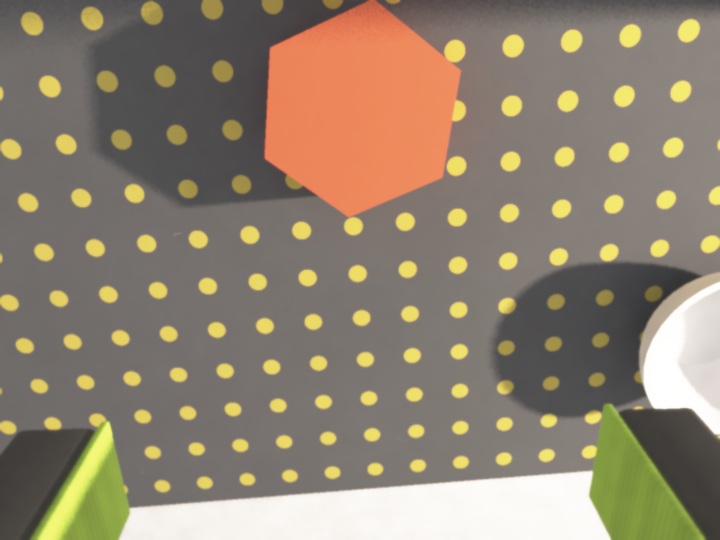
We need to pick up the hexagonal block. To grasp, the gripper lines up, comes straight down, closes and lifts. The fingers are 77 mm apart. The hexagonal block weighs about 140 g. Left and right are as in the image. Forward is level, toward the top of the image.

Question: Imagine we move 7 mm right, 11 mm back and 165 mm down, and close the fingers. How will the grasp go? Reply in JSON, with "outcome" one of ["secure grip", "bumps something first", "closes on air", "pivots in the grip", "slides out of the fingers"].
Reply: {"outcome": "slides out of the fingers"}
